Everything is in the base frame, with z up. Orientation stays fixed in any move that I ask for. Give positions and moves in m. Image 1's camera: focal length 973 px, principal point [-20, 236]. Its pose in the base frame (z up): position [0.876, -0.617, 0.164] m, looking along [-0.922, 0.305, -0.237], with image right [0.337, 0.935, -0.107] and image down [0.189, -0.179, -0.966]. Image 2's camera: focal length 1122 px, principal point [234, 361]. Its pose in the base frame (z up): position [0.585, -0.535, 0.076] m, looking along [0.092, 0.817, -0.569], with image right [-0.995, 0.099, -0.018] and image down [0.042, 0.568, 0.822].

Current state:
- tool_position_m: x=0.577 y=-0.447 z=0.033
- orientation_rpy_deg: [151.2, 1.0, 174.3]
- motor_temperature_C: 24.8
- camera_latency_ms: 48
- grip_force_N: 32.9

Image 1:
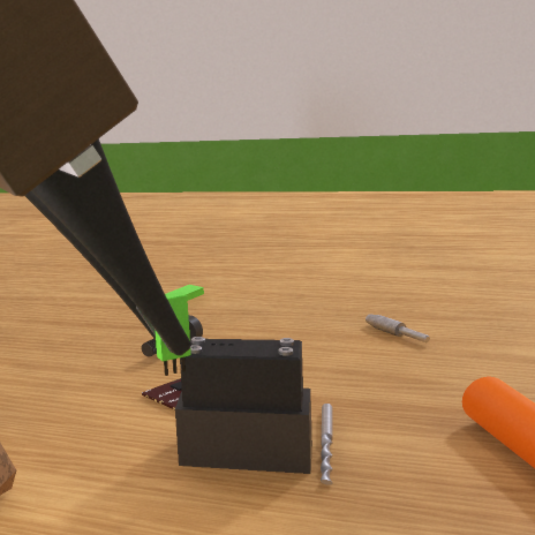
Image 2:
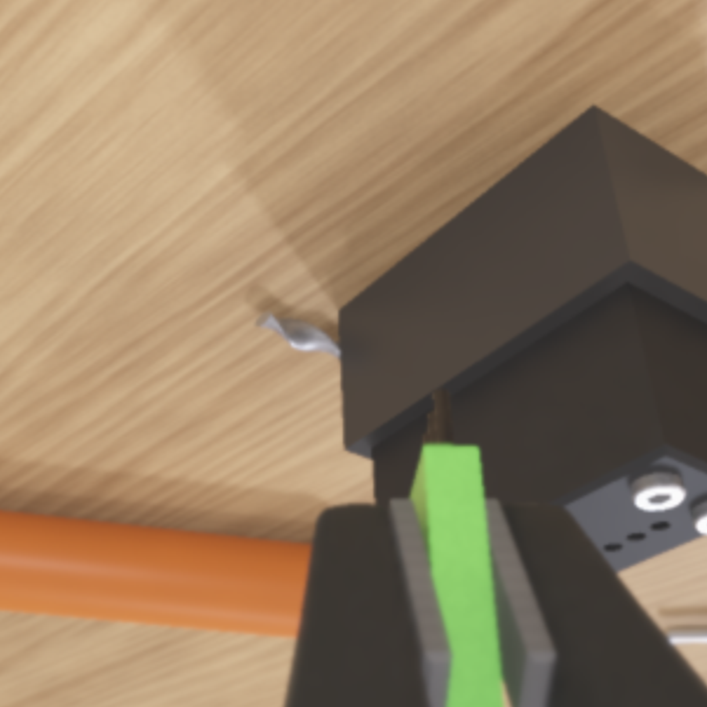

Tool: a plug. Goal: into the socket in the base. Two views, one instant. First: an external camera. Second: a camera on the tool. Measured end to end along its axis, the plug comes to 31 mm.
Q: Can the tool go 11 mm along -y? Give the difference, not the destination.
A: x=0.000 y=-0.011 z=0.000
